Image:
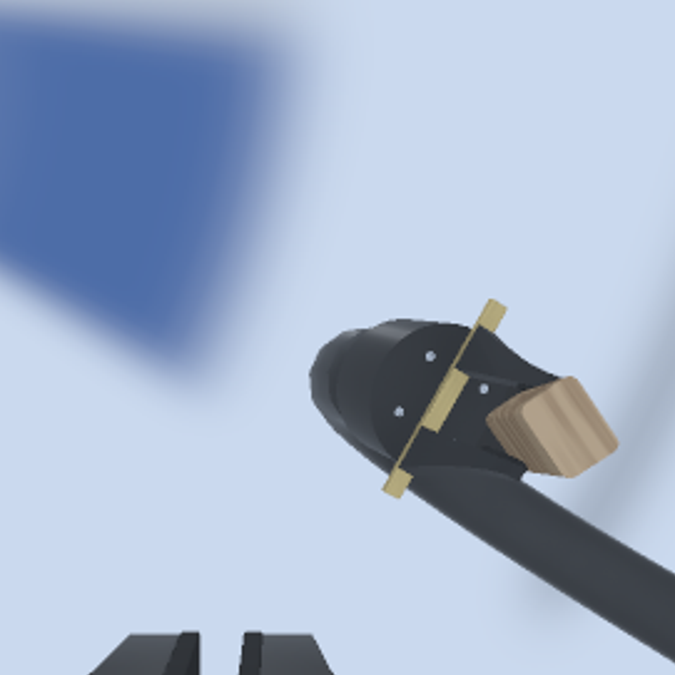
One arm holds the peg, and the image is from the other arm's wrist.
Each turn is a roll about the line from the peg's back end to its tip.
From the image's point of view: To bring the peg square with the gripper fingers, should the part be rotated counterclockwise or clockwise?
Counterclockwise
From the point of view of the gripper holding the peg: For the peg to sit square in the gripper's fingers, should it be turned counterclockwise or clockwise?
Clockwise
